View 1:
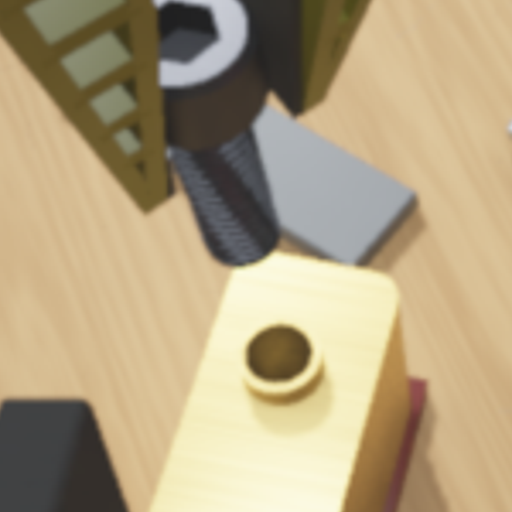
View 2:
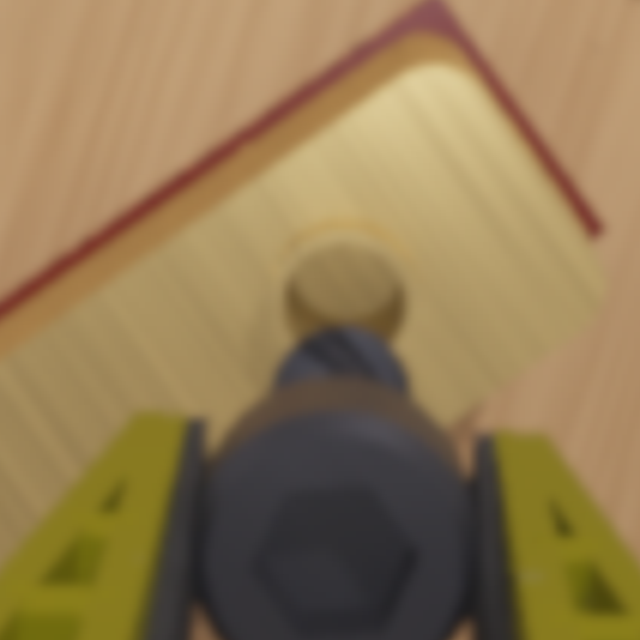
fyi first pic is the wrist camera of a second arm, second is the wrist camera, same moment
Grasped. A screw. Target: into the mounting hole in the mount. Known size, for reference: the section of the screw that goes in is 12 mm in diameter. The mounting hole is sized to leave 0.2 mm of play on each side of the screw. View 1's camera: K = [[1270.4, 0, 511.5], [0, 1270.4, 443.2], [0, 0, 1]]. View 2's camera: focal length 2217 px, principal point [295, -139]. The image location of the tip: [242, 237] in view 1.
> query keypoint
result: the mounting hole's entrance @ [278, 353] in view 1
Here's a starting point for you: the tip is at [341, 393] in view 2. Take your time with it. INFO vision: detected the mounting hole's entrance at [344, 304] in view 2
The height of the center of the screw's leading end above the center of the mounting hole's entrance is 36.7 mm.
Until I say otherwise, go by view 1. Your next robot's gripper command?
It's lined up and straight, so slide it straight in.
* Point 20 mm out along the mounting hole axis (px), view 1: [260, 295]
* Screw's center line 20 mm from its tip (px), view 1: [217, 155]
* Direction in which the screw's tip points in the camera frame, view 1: [-0.02, 0.41, 0.91]
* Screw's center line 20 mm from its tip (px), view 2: [339, 459]
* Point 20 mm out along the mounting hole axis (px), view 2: [342, 348]
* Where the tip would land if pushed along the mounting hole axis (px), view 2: [345, 305]
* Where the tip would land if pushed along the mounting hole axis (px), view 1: [279, 353]
